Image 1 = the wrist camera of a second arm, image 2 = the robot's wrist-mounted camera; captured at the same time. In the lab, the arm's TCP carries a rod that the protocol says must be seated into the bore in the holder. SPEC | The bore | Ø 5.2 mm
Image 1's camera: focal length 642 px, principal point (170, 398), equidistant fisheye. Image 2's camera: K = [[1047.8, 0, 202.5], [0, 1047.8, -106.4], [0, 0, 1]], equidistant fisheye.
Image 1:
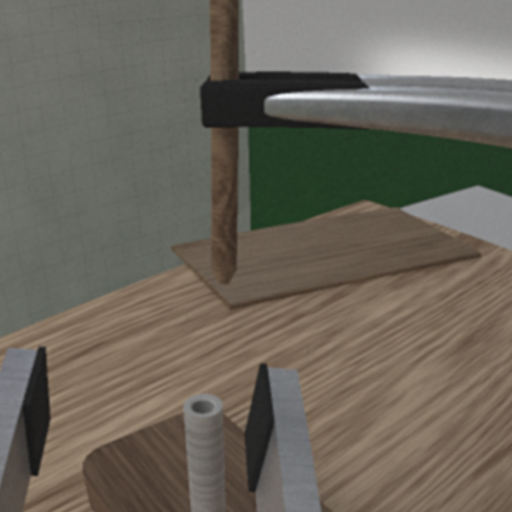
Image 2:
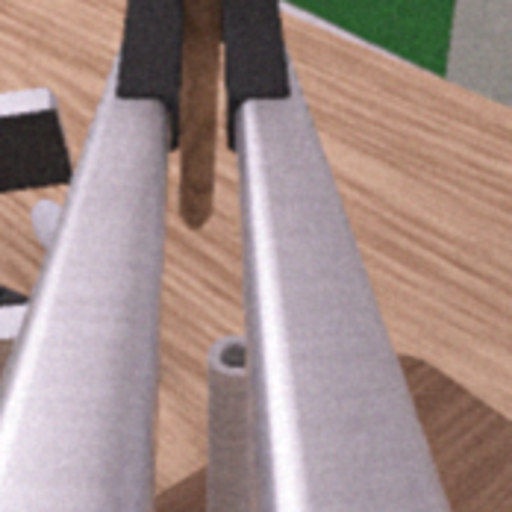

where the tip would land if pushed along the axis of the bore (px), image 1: (228, 423)
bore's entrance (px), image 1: (203, 405)
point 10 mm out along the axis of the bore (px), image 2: (236, 312)
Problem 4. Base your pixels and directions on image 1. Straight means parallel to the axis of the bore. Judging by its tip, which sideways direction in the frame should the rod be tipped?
Right
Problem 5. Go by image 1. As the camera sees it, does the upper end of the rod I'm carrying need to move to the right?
No
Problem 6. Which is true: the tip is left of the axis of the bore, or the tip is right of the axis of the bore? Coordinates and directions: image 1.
right
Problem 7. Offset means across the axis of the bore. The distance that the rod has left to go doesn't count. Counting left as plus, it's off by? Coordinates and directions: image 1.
-5.3 mm
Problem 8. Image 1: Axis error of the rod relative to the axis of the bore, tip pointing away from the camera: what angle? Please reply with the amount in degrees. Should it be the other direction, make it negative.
-1
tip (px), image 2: (195, 225)
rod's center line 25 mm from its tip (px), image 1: (224, 150)
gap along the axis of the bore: 3.33 cm
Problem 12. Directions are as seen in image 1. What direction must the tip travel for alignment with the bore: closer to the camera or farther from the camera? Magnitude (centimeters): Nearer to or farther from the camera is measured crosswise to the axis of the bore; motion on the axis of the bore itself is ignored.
0.69 cm farther
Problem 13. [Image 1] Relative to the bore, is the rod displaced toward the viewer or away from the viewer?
Toward the viewer
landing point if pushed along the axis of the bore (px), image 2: (196, 383)
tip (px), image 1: (224, 282)
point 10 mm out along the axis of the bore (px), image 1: (201, 367)
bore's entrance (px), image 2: (235, 354)
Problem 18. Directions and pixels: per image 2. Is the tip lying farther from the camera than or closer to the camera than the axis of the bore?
closer
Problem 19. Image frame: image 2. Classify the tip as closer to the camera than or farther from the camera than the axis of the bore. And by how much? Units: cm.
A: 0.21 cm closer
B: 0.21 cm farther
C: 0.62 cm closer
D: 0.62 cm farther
C
